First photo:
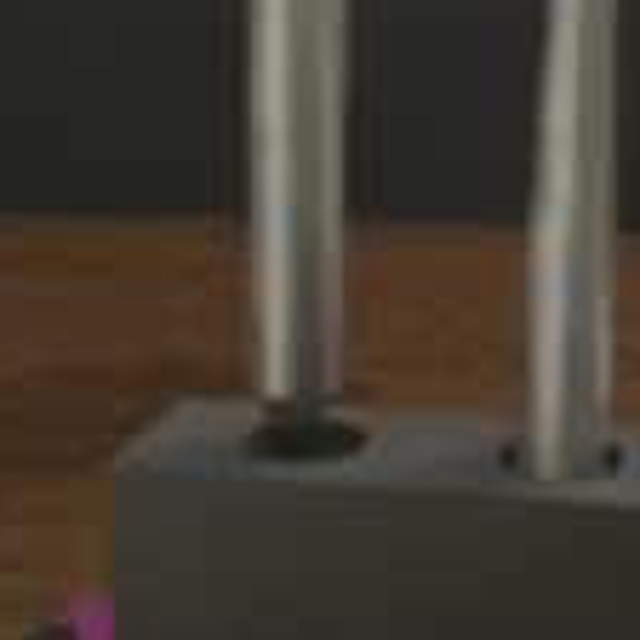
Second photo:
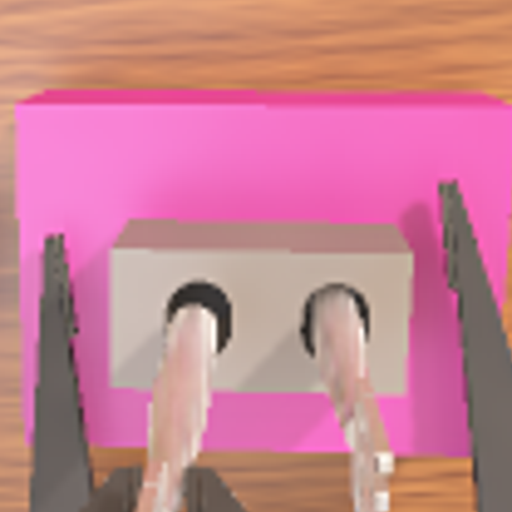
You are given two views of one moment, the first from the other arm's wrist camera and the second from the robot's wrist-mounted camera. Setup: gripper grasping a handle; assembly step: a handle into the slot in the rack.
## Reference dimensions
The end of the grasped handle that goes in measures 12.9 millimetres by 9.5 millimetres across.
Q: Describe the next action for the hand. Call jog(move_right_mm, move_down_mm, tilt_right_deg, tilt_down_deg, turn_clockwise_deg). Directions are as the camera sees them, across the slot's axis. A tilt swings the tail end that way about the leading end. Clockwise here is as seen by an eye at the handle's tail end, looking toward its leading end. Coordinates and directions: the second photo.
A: jog(0.7, -1.5, 0, 0, 0)
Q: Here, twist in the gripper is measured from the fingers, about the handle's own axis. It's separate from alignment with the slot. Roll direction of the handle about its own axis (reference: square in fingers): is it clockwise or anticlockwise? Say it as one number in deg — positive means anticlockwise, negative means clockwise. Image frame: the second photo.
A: 0
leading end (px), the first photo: (295, 417)
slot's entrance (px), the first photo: (304, 439)
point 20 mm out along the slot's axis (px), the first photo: (305, 265)
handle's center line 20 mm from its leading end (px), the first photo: (295, 240)
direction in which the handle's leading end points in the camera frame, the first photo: [-0.02, 0.93, 0.36]
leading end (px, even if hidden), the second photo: (194, 331)
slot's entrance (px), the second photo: (198, 321)
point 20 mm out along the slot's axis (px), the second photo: (194, 344)
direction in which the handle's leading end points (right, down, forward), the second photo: [0.08, -0.29, 0.95]
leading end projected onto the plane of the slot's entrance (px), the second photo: (194, 328)
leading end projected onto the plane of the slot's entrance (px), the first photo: (295, 442)
